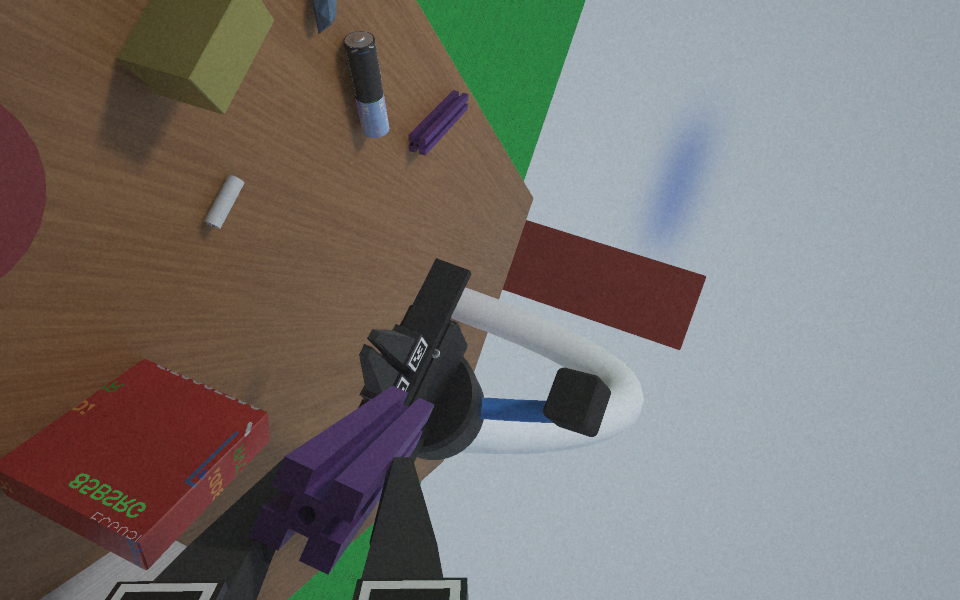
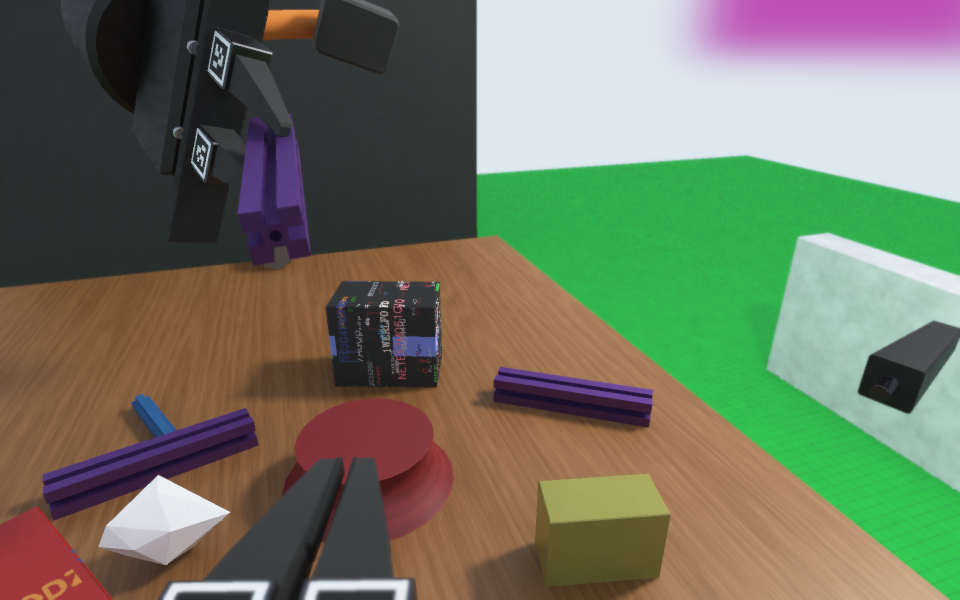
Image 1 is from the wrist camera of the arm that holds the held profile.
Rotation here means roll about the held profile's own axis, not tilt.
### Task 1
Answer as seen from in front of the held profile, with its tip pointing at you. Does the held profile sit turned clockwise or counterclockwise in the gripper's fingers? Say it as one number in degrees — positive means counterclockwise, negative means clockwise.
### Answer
25
